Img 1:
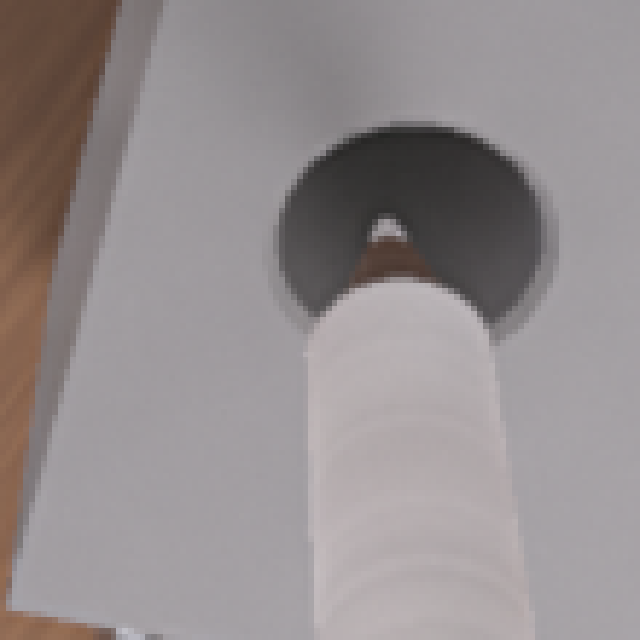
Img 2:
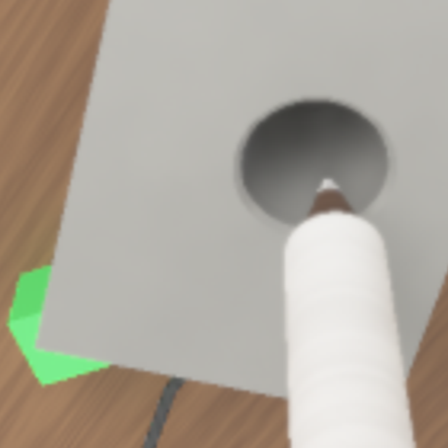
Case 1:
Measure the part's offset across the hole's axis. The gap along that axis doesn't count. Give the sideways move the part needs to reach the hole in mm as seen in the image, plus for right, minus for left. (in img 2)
-1.6 mm
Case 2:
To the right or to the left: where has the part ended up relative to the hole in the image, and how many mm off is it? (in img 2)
To the right, 1.6 mm
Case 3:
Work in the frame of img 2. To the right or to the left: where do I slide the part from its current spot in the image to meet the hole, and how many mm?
To the left, 1.6 mm
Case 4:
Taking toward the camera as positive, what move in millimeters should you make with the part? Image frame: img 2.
2.1 mm
